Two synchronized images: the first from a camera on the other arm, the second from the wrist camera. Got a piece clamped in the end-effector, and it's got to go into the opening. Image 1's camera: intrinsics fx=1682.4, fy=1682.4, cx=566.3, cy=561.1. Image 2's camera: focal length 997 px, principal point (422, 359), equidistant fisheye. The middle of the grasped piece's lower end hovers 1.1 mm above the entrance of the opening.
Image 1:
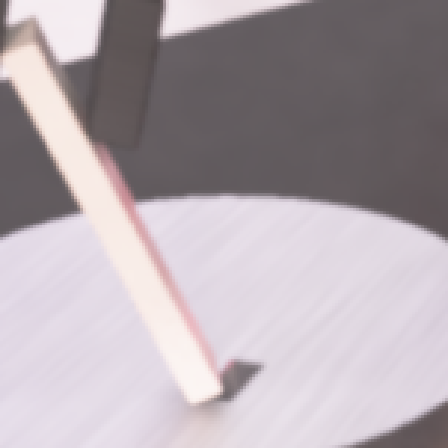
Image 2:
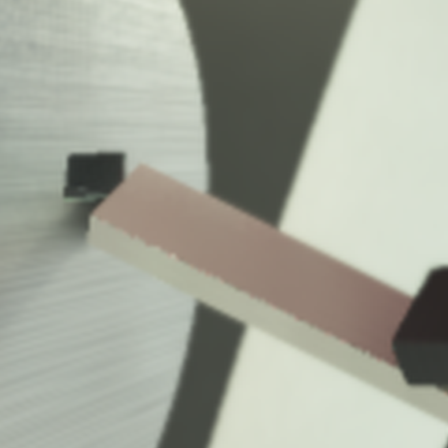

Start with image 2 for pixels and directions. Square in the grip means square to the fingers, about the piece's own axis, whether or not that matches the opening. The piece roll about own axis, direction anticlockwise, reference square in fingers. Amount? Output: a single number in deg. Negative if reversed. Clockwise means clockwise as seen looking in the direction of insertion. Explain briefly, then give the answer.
Across its tip, its midline runs from (88, 229) to (139, 176)
Square in the fingers, that would run from (88, 229) to (139, 176)
So it's rolled about 0°
So: 0

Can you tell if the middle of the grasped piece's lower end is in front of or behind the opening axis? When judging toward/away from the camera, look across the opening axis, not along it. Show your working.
Image 2: tip at (115, 202), opening at (96, 175)
Image 1: tip at (202, 379), opening at (232, 379)
Let g be the gap along the axis, d the offset away from image 2's camera, and s the offset downward in image 2
s ≈ 2.8 mm
In image 2 it looks 2.9 mm out along the axis: 0.83 g + 0.56 d - 0.01 s = 2.9
In image 1 it looks 0.4 mm out along the axis: 0.88 g - 0.39 d + 0.28 s = 0.4
Solving: g = 1.1 mm, d = 3.5 mm
So: behind

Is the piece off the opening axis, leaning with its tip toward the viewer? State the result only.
yes

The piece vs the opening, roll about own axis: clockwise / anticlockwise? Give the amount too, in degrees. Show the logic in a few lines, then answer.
Across its tip, its midline runs from (88, 229) to (139, 176)
Matched to the opening, that would run from (94, 207) to (133, 197)
So it's rolled about 31° anticlockwise
So: anticlockwise, 31°

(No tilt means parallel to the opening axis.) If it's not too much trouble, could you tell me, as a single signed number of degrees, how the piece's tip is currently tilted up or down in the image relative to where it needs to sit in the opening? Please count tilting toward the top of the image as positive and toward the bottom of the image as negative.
+15°
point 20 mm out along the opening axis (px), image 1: (220, 256)
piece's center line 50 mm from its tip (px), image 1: (38, 73)
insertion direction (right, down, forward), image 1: [-0.03, 0.82, 0.57]
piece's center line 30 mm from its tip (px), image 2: (334, 311)
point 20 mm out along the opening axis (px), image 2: (244, 201)
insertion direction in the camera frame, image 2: [-0.95, -0.22, 0.23]
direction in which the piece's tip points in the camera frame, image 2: [-0.90, -0.45, -0.01]
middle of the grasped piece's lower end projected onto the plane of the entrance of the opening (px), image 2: (107, 200)
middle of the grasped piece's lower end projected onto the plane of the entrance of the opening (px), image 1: (203, 385)
